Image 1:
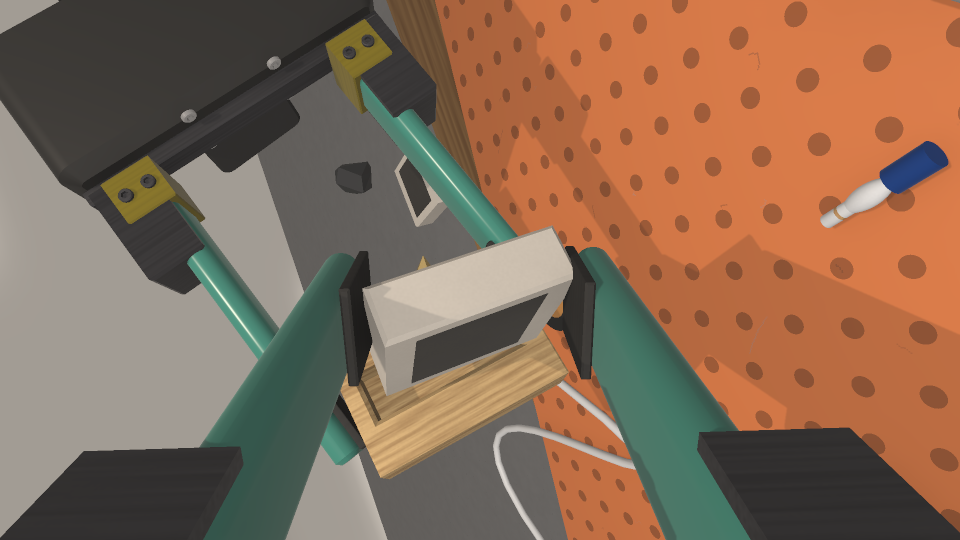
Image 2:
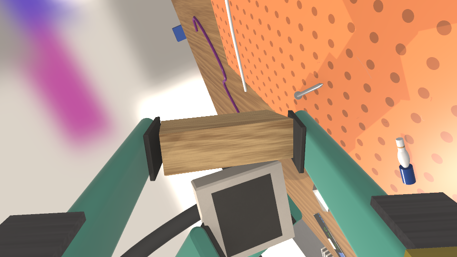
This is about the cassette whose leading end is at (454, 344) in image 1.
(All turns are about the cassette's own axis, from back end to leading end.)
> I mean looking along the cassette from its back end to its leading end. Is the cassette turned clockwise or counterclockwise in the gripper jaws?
counterclockwise
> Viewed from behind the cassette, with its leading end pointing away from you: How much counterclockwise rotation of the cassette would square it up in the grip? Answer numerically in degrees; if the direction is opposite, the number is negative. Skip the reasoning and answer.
-22
